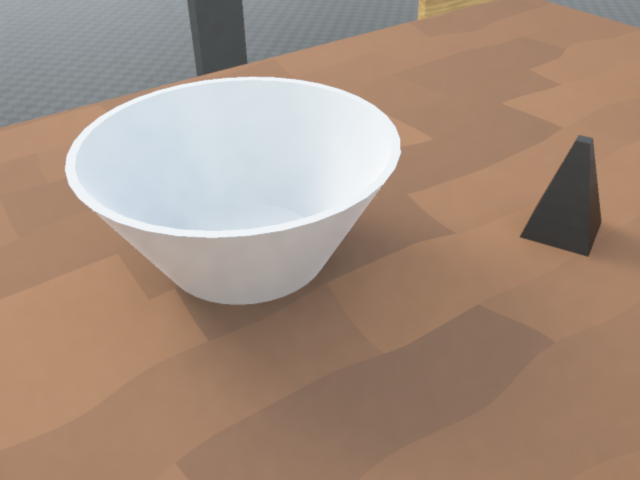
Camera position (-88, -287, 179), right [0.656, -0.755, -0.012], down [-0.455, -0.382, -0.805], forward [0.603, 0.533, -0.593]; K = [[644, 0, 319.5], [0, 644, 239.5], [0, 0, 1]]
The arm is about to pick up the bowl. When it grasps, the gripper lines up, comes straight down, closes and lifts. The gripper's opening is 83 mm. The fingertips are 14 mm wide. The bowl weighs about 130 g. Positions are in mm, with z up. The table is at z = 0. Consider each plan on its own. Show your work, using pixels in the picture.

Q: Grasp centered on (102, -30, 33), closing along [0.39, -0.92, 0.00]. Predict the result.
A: Open fingertips: (121, 101) and (264, 121)
Their height above the table: 33 mm
Way in: a finger hits the bowl at (271, 78).
Answer: A finger hits the bowl on the way in.

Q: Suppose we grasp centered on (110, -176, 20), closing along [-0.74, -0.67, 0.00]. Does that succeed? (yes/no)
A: Open fingertips: (419, 177) and (451, 292)
Their height above the table: 20 mm
Way in: clear.
Between the pads: nothing. They close 8 mm to the side of it.
Answer: no
